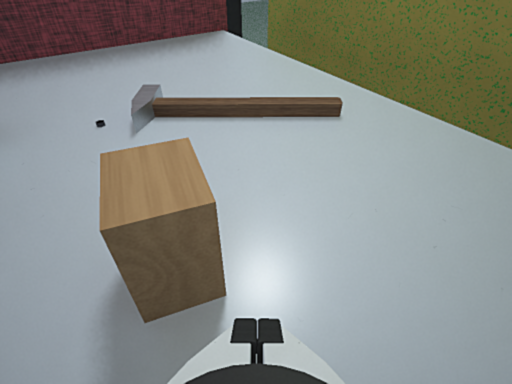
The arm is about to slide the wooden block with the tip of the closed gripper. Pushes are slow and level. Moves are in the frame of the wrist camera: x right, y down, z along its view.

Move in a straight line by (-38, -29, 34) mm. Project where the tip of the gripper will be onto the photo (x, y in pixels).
(190, 260)

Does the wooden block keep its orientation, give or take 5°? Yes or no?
Yes

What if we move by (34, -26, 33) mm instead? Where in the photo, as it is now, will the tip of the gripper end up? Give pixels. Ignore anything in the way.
(316, 266)

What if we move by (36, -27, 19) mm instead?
(325, 271)

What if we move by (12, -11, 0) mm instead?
(282, 314)

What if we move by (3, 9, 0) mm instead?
(263, 357)

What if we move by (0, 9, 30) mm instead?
(256, 330)

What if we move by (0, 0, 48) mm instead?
(256, 302)
